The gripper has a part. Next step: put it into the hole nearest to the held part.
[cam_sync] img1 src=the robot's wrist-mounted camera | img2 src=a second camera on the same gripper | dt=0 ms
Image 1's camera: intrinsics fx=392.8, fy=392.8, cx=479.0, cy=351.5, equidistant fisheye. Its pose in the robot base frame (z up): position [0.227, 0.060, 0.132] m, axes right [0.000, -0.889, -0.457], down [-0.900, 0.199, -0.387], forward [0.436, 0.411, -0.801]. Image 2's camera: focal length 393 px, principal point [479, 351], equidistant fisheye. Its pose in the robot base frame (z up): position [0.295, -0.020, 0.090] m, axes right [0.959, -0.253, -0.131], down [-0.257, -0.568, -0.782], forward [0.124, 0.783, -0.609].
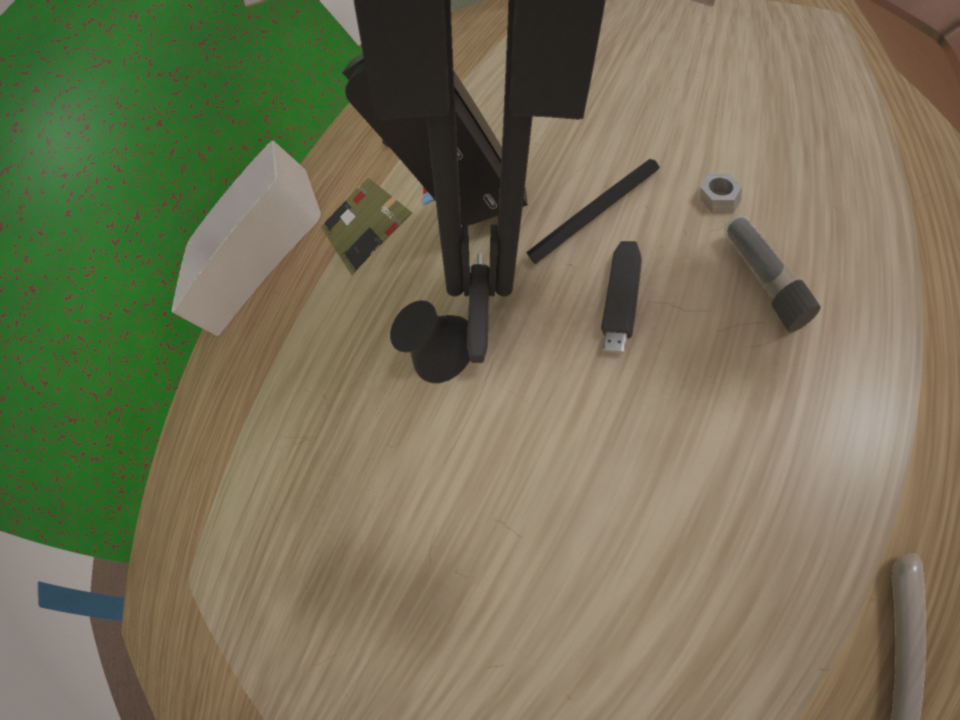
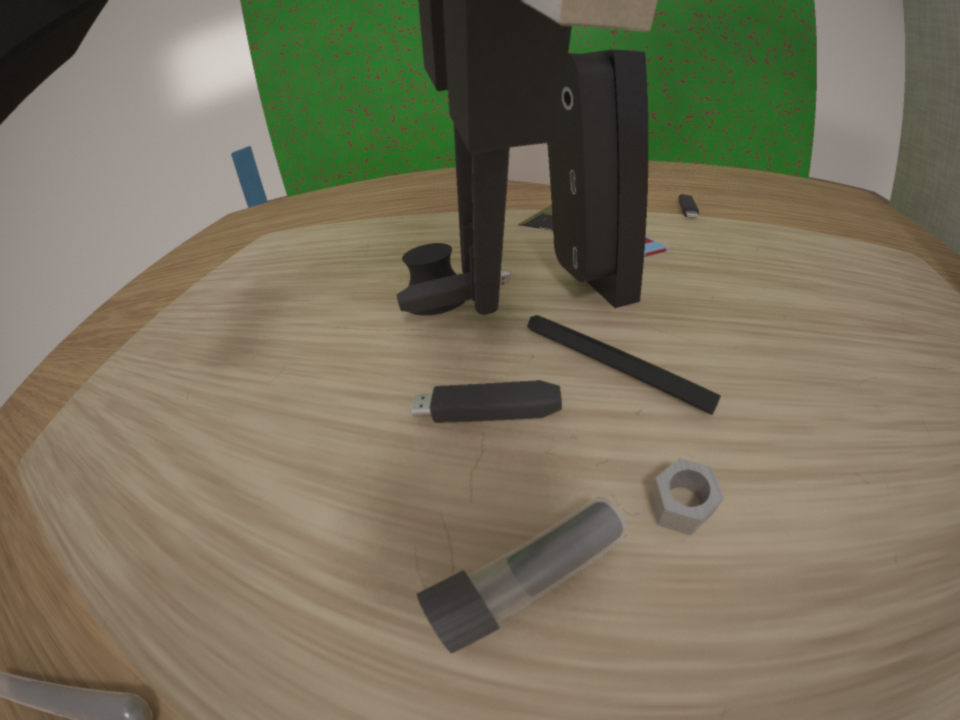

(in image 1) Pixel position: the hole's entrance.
[490, 201]
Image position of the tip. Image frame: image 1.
[480, 258]
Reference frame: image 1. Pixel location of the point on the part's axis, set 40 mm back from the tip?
[477, 342]
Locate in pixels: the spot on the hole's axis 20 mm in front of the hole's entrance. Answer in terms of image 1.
[491, 233]
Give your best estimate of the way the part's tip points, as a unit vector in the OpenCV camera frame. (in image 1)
[0.02, -0.90, 0.43]
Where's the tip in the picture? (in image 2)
[510, 276]
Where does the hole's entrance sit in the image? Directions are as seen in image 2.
[575, 258]
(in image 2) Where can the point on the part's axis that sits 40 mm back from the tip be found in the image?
[415, 298]
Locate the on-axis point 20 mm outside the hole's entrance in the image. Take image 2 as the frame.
[529, 267]
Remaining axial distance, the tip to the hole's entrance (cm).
2.59 cm
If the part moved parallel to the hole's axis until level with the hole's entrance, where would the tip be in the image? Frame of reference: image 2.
[566, 264]
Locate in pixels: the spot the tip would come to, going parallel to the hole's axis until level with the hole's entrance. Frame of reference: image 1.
[480, 216]
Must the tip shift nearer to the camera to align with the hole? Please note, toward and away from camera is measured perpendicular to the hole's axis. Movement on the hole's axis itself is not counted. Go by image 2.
yes
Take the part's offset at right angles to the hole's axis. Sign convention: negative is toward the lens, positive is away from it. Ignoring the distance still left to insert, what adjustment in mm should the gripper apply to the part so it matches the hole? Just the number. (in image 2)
-10.5
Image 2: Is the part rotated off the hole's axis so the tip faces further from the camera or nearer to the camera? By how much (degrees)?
nearer, 1.4°
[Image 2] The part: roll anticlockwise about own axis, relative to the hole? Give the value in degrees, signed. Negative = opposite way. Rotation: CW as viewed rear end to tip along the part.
-27.2
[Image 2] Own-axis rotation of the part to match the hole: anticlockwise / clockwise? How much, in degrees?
anticlockwise, 27.2°
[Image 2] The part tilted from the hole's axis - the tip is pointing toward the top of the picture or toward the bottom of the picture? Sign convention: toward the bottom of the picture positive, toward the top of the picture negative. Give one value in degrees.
0.8
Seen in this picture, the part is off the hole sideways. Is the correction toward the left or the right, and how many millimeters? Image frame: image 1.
Toward the right, 4.7 mm
